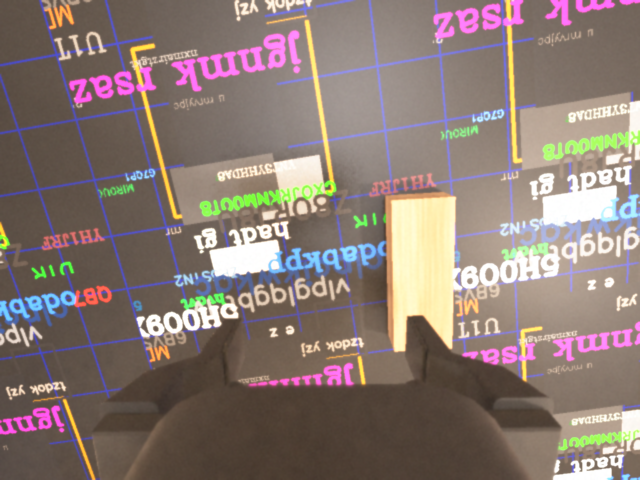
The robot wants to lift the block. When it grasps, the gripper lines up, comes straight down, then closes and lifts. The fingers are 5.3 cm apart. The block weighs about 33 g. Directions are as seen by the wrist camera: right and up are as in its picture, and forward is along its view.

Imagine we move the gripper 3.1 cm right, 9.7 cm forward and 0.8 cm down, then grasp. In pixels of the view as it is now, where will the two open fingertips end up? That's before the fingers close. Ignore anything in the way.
(330, 309) and (422, 308)

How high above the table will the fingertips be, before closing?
0.8 cm

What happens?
A finger hits the block on the way in.

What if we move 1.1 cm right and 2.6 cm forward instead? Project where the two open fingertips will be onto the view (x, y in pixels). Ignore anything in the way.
(285, 321) and (419, 319)

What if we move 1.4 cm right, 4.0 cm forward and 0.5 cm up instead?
(294, 303) and (417, 301)

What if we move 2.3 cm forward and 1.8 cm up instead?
(255, 276) and (392, 275)

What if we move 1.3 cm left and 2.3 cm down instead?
(204, 408) and (365, 406)

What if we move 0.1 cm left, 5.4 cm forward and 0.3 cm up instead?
(264, 302) and (377, 300)

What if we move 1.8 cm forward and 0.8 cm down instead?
(253, 348) and (394, 346)

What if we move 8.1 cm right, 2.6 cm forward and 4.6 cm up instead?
(460, 204) and (594, 202)

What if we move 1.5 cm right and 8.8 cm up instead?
(289, 70) and (451, 67)
